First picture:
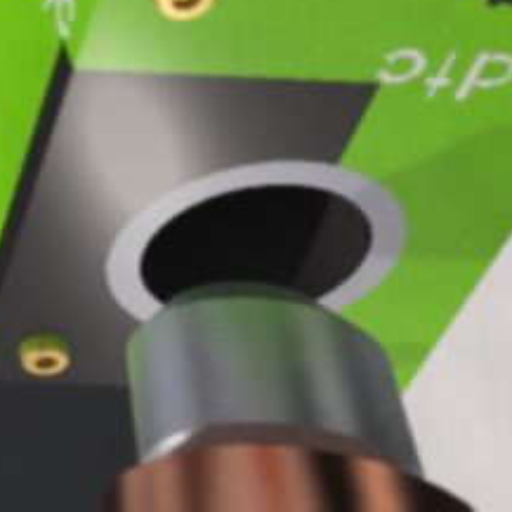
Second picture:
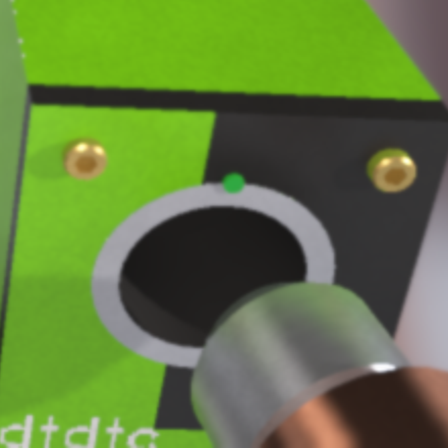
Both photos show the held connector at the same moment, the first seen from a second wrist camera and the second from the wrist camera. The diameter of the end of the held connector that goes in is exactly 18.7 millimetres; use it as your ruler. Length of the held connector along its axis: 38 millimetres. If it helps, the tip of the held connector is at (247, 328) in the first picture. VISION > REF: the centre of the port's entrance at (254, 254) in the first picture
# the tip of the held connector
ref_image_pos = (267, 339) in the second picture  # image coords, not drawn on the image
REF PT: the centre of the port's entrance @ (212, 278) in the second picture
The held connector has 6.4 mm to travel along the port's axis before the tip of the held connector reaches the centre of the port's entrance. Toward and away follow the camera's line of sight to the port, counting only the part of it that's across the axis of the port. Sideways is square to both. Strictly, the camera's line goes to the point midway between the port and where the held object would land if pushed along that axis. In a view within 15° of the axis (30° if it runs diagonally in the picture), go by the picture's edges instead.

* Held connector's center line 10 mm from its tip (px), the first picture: (277, 470)
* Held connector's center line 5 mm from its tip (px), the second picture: (298, 387)
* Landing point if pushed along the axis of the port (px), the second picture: (244, 281)
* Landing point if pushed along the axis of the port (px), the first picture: (215, 252)

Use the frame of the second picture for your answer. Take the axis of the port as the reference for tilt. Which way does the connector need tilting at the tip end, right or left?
Right

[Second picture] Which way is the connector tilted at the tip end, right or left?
Left

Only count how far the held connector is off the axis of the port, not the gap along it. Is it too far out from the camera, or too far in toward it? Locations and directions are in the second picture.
Too far out from the camera, 2 mm.

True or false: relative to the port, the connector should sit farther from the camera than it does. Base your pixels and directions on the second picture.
False

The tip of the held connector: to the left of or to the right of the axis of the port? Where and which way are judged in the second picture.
Right

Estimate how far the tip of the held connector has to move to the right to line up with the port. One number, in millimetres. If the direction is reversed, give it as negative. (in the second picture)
-3
